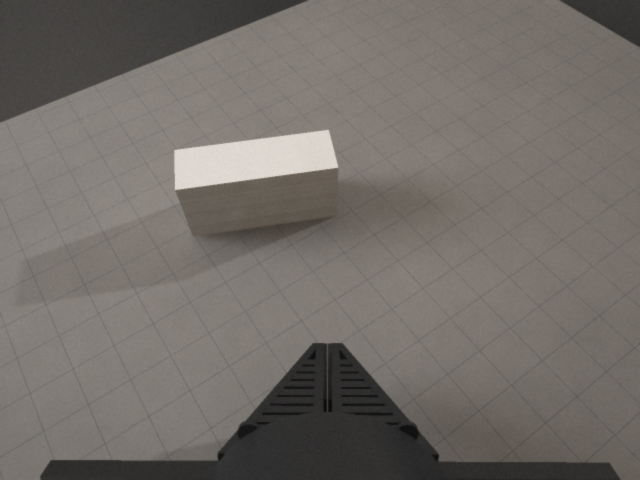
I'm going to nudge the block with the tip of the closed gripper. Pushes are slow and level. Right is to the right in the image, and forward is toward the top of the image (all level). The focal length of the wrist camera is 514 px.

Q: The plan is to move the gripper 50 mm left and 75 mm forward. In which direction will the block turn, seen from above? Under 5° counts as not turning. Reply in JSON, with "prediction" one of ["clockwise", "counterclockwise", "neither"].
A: {"prediction": "clockwise"}
